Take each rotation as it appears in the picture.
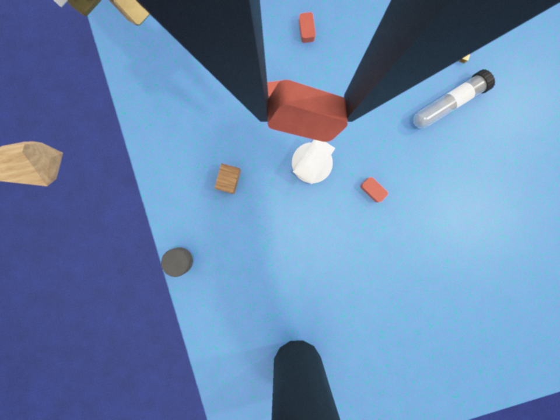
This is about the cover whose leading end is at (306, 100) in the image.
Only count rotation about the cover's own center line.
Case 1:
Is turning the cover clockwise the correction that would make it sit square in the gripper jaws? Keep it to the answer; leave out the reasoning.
no
